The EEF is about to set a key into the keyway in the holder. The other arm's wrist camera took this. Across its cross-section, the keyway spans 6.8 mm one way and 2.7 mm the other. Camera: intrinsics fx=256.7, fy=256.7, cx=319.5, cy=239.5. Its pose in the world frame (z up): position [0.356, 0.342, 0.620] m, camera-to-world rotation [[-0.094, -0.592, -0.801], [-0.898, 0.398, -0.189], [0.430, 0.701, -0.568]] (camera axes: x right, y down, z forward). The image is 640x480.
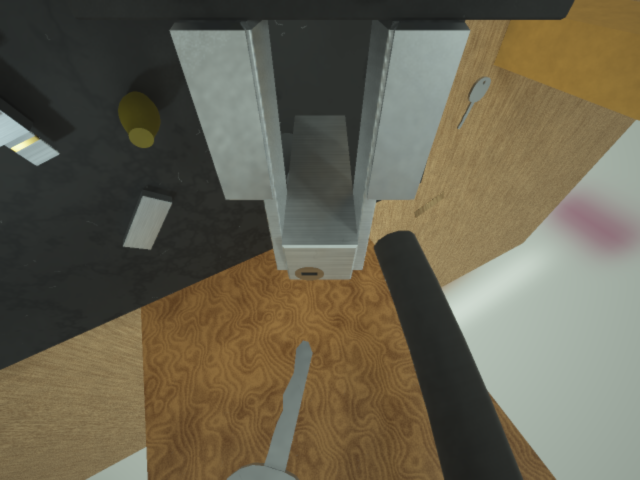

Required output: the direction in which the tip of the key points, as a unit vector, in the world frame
[0.07, -0.63, -0.77]
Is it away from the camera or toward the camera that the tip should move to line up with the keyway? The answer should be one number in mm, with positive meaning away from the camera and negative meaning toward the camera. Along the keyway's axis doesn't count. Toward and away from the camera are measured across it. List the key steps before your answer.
Tip at (305, 341), keyway at (309, 273)
Gap along the axis ≈ 27.3 mm
Pushed straight in, it lands at (308, 270)
Its miss has a component of 2.9 px toward the camera
Scale that way ≈ 1.14 px/mm
Offset = 2.9 / 1.14 = 2.5 mm
Answer: 2.5
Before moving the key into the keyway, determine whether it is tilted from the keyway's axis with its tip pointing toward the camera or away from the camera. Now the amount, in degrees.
Toward, 4°
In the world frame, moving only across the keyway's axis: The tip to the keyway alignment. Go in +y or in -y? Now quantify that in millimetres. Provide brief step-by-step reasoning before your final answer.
Move right ≈ 0.6 mm, along [-0.14, -0.89, 0.43]
Move away from the camera ≈ 2.6 mm, along [-0.99, 0.12, -0.09]
y: 0.6 × -0.89 + 2.6 × 0.12 = -0.2 mm
Answer: -y, 0.2 mm
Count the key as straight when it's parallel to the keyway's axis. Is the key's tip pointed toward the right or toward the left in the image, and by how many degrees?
Toward the right, 13°
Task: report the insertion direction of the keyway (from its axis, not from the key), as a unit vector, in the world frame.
[0.03, -0.43, -0.90]
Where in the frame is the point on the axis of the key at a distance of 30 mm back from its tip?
(278, 450)
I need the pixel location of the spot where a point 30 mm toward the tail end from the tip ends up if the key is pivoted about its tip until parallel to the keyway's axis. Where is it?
(302, 455)
